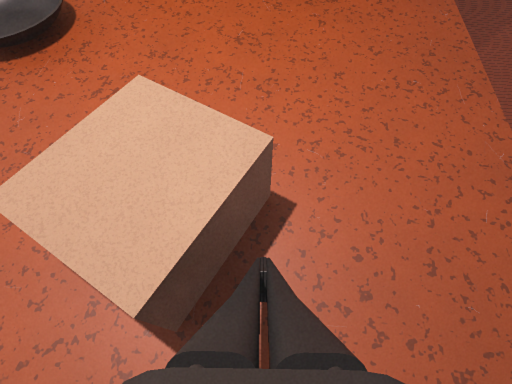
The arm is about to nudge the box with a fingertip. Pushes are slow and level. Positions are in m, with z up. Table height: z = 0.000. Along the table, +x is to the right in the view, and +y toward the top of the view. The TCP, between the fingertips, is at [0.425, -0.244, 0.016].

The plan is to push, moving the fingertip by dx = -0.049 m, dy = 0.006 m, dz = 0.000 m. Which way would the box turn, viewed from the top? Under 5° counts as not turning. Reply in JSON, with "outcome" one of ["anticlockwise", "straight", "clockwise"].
{"outcome": "clockwise"}

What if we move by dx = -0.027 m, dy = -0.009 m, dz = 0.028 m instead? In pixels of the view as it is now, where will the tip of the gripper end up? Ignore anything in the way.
[209, 273]

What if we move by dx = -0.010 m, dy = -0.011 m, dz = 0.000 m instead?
[245, 289]
